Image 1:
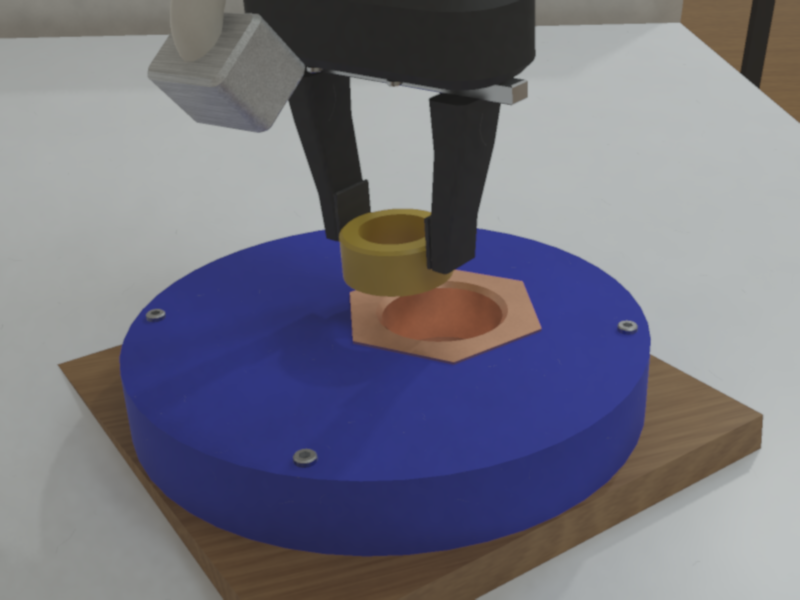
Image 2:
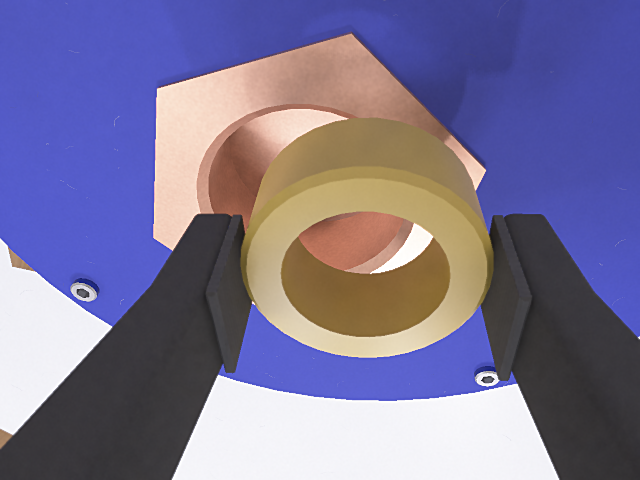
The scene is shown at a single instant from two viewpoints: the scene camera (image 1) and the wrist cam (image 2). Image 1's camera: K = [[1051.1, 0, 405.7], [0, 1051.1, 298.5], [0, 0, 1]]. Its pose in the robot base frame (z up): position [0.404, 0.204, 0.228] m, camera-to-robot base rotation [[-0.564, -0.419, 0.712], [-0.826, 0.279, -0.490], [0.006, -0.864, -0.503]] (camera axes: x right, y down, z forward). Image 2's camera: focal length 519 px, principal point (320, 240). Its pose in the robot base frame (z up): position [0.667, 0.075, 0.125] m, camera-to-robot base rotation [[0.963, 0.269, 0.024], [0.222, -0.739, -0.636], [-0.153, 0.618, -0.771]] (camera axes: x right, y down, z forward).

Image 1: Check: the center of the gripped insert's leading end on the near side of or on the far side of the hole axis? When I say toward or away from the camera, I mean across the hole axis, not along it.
Far side
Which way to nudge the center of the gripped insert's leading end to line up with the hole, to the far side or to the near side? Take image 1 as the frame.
Near side
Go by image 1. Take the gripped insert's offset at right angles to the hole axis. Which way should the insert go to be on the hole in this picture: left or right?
right
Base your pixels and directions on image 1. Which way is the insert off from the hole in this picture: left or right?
left
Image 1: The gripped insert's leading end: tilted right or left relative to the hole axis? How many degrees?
2° right
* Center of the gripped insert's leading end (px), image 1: (398, 271)
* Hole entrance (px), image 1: (441, 309)
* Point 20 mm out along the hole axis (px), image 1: (440, 259)
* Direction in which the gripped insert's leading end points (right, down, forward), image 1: [0.06, 0.89, 0.46]
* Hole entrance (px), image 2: (305, 207)
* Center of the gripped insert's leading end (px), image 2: (364, 219)
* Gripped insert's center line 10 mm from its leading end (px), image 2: (364, 254)
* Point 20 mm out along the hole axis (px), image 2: (294, 270)
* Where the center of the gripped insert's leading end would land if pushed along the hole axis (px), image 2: (366, 174)
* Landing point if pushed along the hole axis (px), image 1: (400, 308)
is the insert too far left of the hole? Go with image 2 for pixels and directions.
no
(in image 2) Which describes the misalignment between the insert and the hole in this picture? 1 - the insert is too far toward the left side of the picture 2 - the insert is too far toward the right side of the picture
2
